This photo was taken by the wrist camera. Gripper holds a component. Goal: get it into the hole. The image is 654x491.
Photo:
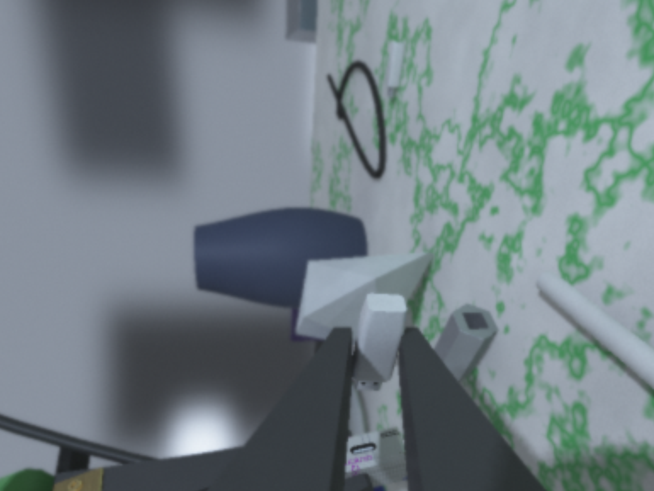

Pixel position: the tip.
[367, 387]
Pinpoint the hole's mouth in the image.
[363, 448]
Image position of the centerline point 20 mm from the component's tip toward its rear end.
[378, 339]
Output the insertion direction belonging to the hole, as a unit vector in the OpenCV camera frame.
[0.04, 0.74, 0.68]
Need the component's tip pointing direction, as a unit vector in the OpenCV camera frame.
[-0.13, 0.75, 0.65]
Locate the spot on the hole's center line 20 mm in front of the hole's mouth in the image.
[361, 412]
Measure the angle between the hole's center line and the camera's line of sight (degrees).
32
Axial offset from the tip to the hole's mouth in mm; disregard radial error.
27 mm
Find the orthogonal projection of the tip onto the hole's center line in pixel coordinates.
[360, 398]
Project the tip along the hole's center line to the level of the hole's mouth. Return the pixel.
[368, 438]
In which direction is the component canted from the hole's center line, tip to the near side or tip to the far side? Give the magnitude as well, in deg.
2° to the near side
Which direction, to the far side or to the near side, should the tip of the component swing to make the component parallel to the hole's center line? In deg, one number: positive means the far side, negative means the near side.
2
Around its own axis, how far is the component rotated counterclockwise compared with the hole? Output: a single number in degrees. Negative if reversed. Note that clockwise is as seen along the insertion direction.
-9
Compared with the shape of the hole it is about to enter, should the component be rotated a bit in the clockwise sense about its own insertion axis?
No
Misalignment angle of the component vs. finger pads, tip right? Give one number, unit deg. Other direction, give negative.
-9
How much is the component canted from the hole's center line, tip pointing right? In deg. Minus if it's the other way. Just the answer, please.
-10
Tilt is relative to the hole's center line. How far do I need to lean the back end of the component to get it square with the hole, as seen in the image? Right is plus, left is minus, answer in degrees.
-10°
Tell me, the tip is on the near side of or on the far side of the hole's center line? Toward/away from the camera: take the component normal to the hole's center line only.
Far side
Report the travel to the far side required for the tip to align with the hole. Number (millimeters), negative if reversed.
-4
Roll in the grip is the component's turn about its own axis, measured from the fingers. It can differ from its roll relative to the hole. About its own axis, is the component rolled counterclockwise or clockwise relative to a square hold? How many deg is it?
6° counterclockwise
